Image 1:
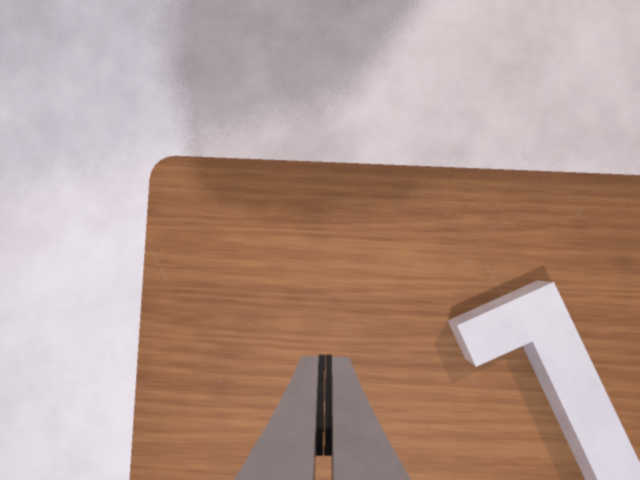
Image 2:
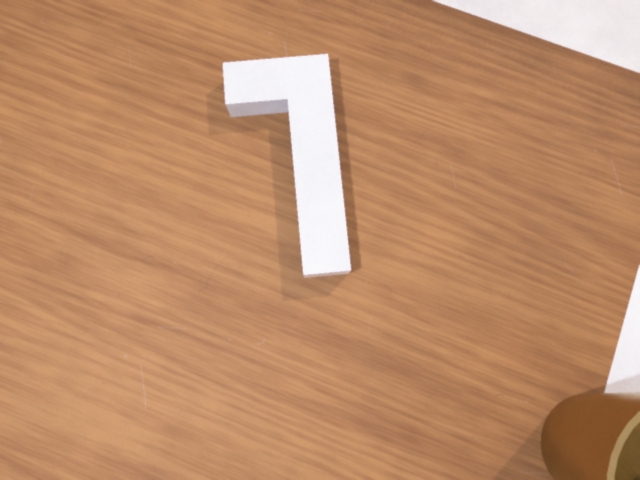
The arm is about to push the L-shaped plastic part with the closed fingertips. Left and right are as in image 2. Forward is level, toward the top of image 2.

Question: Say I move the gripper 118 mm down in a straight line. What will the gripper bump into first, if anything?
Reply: Nothing
